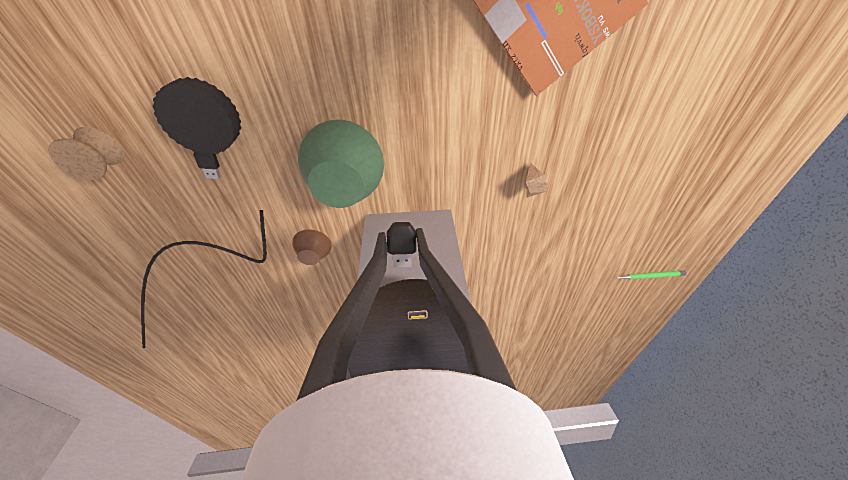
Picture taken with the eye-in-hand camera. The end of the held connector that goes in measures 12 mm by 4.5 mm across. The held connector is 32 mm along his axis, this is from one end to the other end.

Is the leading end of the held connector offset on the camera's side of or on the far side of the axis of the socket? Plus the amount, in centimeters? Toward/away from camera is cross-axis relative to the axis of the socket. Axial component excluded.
far side, 1.1 cm

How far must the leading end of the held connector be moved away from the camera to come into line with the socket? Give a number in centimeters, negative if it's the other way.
-1.1

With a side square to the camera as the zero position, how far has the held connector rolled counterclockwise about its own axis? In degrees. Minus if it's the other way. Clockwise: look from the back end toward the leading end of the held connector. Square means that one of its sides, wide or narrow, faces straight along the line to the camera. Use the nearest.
1

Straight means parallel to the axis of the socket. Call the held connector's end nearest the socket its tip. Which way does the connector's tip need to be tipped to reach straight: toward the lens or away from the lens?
Away from the lens, by 6°.

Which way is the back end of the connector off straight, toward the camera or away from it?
Away from the camera, by 6°.

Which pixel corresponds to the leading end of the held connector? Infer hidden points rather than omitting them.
[402, 265]

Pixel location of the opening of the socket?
[417, 314]

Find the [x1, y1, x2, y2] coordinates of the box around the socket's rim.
[408, 311, 426, 318]

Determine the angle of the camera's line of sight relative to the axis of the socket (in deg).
34°

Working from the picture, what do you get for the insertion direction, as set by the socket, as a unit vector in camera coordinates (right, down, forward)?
[0.03, 0.74, 0.68]

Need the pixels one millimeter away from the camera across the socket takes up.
1.2

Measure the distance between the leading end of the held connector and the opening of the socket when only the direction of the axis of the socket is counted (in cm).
4.2 cm

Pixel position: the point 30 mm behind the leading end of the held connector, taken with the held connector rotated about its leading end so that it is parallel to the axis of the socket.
[398, 230]

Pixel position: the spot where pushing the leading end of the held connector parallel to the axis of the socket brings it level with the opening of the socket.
[406, 303]

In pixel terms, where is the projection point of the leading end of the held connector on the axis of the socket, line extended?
[414, 276]
